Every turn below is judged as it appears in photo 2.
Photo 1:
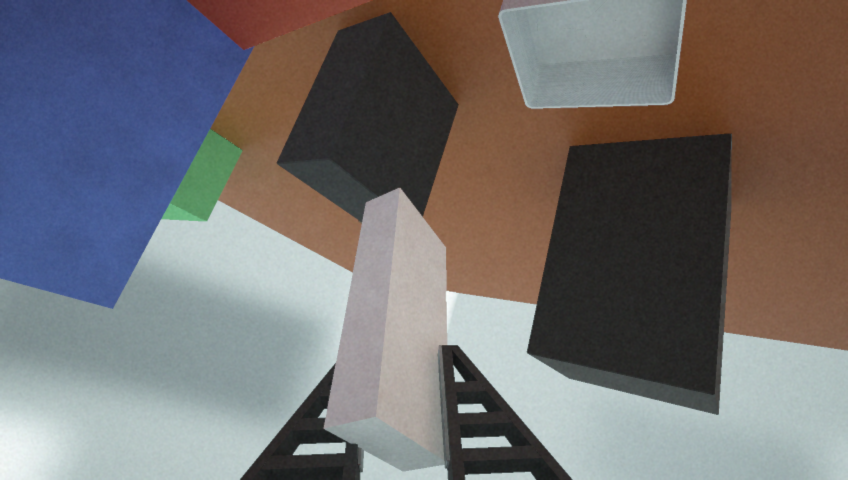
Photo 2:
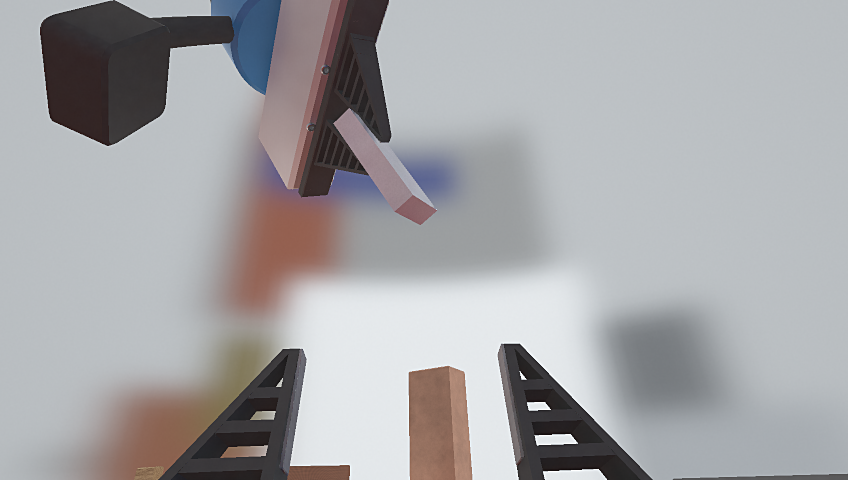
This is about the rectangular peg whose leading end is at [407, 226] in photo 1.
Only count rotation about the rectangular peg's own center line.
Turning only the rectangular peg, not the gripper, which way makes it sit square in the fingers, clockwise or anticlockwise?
Anticlockwise

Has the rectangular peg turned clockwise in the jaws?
Yes
